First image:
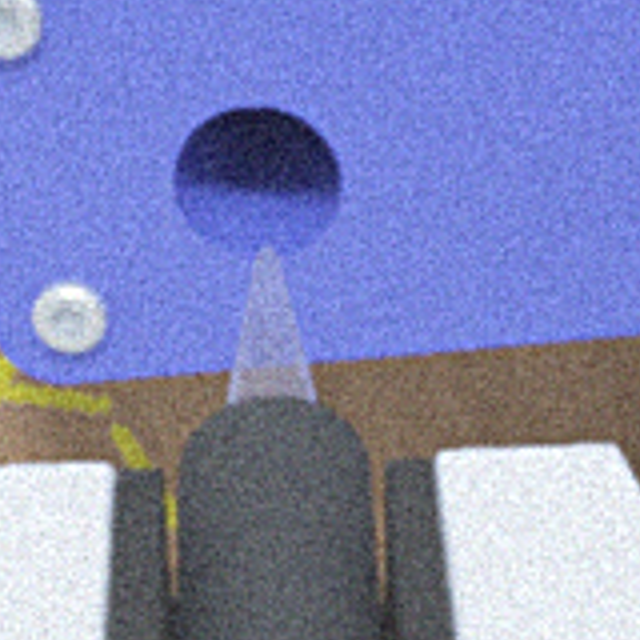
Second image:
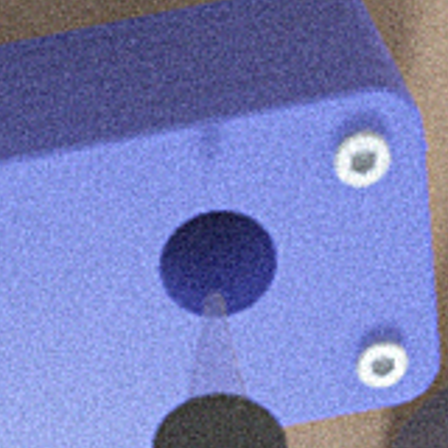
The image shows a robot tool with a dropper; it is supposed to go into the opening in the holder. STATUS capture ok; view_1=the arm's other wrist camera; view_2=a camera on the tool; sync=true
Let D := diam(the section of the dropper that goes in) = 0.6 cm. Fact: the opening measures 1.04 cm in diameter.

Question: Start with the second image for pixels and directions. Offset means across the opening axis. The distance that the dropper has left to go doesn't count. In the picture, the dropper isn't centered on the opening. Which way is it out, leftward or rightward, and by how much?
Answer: Leftward, 1.0 mm

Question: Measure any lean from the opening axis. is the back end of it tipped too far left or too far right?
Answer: left

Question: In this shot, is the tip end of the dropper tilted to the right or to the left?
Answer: It's tilted to the right.

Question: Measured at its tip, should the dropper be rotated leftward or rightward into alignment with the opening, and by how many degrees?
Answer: Leftward, 5.5°

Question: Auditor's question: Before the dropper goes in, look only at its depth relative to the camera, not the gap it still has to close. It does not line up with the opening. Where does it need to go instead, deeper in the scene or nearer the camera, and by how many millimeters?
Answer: Deeper in the scene, 1.1 mm

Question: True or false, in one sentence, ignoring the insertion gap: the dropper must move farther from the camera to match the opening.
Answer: True, it must move farther from the camera.
